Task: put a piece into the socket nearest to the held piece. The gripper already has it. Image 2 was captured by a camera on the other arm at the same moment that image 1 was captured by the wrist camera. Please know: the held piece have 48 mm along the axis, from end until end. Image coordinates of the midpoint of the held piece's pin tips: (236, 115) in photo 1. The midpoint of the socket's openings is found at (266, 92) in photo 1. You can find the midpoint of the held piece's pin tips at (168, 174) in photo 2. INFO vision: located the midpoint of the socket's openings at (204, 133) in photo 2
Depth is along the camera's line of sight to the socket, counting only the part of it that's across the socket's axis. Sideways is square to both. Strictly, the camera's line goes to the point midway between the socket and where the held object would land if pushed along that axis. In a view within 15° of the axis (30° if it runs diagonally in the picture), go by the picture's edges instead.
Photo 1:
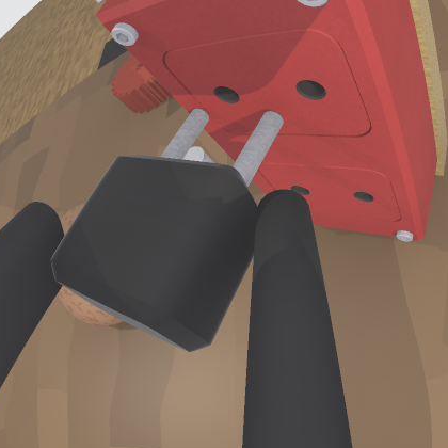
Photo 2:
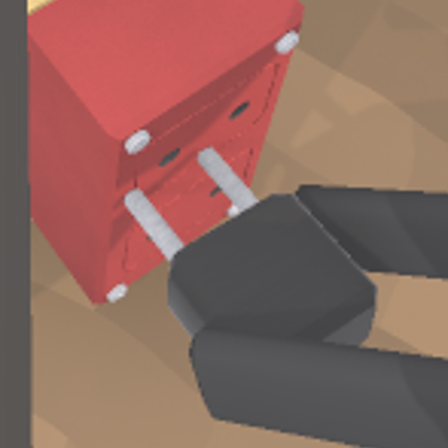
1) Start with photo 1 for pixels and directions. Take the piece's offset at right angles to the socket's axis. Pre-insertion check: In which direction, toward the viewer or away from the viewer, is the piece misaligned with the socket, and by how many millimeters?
Away from the viewer, 11.0 mm
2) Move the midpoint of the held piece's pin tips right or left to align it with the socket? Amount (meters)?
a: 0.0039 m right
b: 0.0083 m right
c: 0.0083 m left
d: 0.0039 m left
a
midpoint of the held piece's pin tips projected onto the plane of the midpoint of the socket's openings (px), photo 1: (237, 111)
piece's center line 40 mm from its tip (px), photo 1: (139, 276)
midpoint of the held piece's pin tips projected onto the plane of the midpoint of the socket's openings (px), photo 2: (165, 170)
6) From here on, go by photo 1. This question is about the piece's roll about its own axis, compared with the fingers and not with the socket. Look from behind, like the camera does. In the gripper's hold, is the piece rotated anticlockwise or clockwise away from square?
It's rotated anticlockwise by 18 degrees.
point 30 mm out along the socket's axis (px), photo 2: (300, 248)
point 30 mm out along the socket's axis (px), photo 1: (212, 233)
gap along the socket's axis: 0.0009 m
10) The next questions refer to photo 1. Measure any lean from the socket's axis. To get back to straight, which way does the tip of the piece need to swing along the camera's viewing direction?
Toward the camera
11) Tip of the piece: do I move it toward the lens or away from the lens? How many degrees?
Toward the lens, 6°
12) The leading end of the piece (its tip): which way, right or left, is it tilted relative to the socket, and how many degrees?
Right, 8°
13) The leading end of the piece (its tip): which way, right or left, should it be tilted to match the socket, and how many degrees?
Left, 8°
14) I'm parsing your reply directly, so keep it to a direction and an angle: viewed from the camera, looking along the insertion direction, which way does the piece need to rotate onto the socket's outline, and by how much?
counterclockwise 4°
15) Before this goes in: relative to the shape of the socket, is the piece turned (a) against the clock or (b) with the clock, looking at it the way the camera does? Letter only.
b
